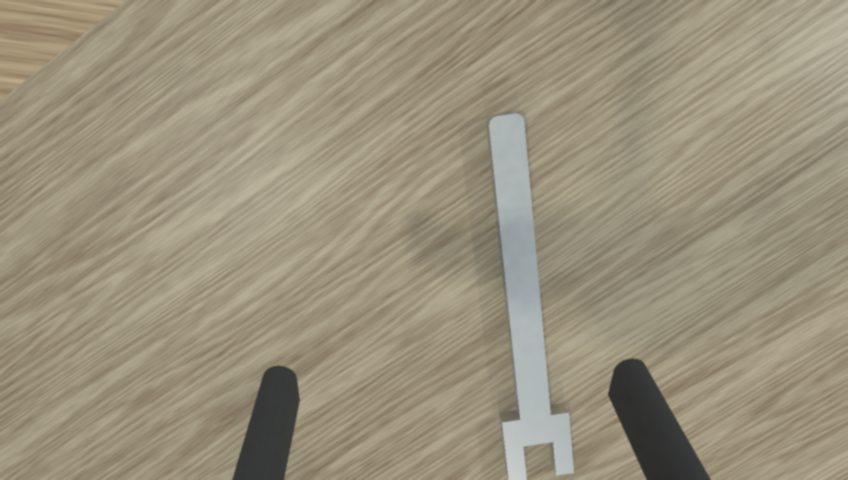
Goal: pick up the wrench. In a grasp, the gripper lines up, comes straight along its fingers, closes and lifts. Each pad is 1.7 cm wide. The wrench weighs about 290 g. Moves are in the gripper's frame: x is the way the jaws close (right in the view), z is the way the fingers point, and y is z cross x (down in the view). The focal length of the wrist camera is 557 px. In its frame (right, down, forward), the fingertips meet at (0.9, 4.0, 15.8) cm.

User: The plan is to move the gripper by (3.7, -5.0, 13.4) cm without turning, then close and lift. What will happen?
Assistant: The fingers miss it, and close on air.
